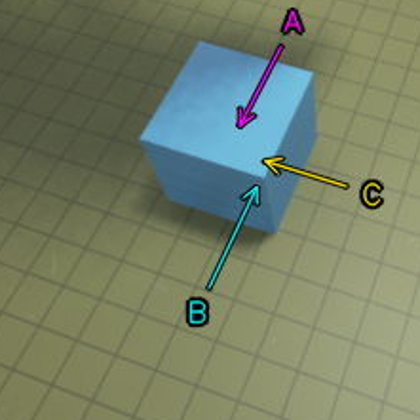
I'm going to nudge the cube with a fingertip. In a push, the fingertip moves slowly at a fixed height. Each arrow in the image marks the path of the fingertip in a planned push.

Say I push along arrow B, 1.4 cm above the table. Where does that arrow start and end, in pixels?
From (208, 288) to (256, 187)

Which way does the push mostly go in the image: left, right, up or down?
up

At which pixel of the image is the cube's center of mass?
(238, 138)

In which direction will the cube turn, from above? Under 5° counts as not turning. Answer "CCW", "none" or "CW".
CCW
